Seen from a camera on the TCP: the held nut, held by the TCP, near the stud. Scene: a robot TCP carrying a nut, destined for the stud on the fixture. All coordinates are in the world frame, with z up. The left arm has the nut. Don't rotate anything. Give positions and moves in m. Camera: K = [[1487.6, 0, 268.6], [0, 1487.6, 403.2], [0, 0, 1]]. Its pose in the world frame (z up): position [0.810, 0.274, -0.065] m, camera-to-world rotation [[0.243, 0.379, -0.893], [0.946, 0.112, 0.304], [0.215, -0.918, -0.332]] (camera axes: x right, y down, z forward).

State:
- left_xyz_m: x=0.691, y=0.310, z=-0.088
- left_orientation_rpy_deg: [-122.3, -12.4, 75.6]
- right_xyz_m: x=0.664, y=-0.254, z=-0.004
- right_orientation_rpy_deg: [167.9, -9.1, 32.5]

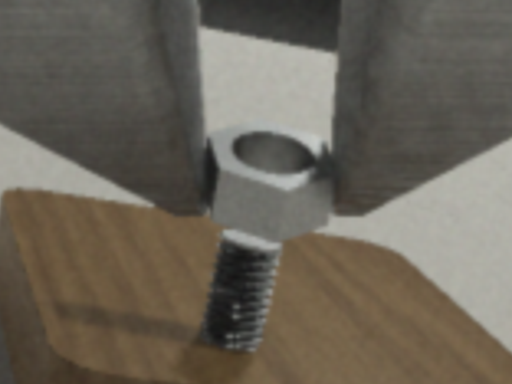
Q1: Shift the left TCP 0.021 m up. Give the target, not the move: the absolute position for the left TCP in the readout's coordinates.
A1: x=0.691, y=0.310, z=-0.067
